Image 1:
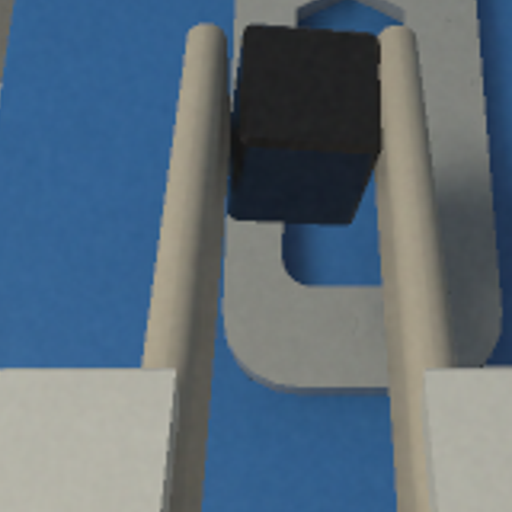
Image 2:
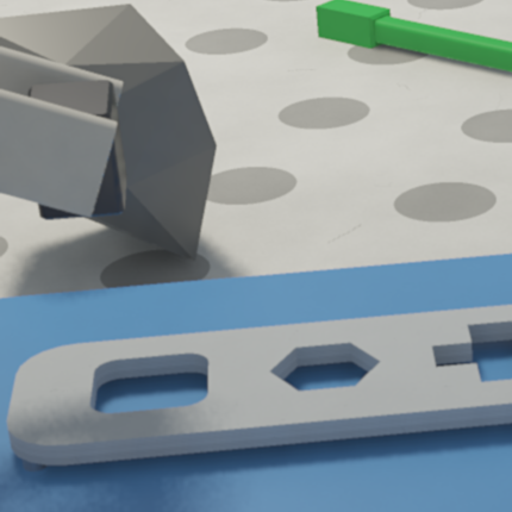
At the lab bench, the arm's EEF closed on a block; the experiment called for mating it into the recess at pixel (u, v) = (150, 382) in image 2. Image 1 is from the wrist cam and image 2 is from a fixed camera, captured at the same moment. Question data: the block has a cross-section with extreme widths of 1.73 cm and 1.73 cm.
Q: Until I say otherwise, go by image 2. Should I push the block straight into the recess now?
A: No. Swing the block's back end 7° to the far side, pivoting on its bottom. Move the block 8.3 mm right and 11.5 mm to the near side. Then slide it straight in.
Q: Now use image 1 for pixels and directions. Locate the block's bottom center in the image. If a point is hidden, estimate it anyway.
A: (290, 168)
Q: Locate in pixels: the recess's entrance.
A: (354, 218)
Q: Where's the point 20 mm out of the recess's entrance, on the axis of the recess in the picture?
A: (359, 166)
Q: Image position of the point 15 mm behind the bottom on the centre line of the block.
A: (304, 116)
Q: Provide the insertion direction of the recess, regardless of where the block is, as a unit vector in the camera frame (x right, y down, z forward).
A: [-0.03, 0.50, 0.87]
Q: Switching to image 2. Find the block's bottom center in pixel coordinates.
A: (84, 198)
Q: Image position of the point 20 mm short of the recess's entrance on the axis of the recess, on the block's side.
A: (138, 297)
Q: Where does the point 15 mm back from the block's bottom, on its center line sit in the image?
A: (74, 134)
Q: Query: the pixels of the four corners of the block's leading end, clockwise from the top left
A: (48, 183), (123, 177), (120, 214), (44, 220)
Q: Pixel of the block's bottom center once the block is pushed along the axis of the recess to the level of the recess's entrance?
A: (108, 363)
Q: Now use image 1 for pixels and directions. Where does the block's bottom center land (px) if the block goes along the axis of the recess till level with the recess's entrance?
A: (292, 270)
